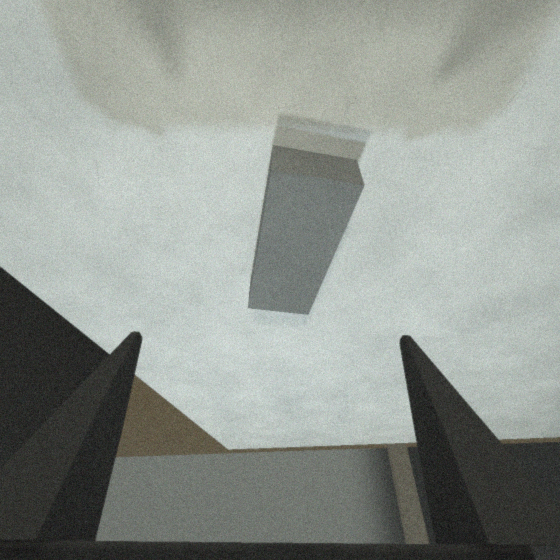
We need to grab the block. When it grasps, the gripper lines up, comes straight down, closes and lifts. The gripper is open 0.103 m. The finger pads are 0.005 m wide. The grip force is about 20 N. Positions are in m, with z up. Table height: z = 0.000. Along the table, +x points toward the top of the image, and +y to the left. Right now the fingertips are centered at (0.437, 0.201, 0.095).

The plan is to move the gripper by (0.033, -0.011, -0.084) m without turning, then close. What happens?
It slips out as the fingers close.

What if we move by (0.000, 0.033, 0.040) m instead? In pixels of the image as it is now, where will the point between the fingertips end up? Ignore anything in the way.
(163, 448)

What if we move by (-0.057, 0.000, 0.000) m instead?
(273, 391)

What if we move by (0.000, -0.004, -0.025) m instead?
(280, 287)

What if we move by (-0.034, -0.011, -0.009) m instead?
(295, 354)

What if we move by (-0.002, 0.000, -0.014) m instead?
(272, 309)

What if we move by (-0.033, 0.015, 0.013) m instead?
(238, 399)

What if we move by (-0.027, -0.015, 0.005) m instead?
(304, 377)

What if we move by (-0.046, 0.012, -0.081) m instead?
(258, 266)
